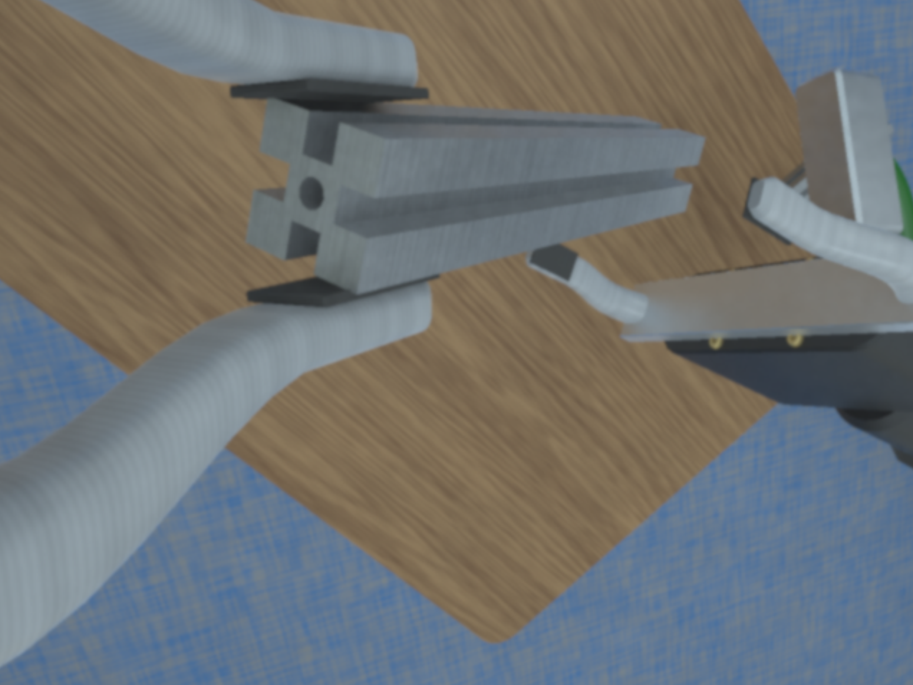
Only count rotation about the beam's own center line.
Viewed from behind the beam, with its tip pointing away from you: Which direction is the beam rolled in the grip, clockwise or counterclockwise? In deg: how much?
Clockwise, 18°
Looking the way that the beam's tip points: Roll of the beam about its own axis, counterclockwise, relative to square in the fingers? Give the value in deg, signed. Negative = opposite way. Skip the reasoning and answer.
-18
